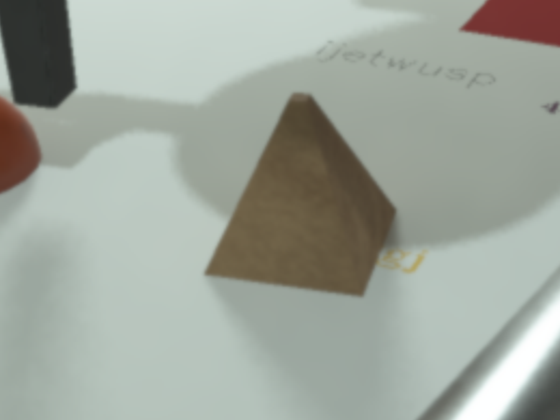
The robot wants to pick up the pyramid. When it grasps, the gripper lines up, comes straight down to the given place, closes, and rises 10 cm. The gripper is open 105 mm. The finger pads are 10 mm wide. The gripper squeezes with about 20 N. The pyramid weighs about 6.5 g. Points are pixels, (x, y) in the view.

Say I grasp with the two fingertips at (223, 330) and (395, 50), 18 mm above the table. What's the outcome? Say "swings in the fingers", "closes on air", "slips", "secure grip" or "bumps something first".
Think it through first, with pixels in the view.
Way in: clear.
The fingers overlap it by 13 mm from their tips.
Width at the pads: 14 mm
Once gripped, the pads press on it about 25° from head-on.
Weight: about 6.5 g
Center of mass: (302, 202), 4 mm horizontally from the middle of where it's gripped
The pads can hold that.
Answer: secure grip
